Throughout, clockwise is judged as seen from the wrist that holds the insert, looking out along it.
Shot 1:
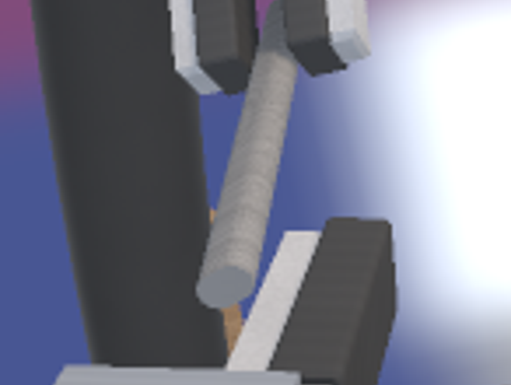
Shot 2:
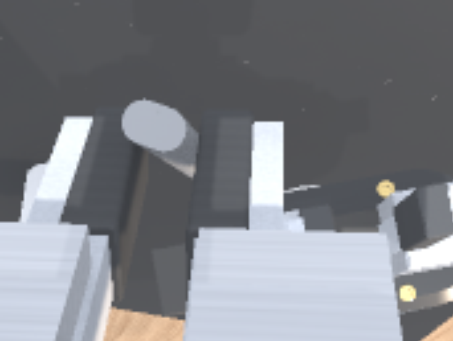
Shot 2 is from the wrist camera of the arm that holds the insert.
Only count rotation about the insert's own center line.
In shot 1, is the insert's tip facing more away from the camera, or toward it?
Toward

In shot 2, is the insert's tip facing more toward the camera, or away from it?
Away

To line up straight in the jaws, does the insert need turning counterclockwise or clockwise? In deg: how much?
Counterclockwise, 19°
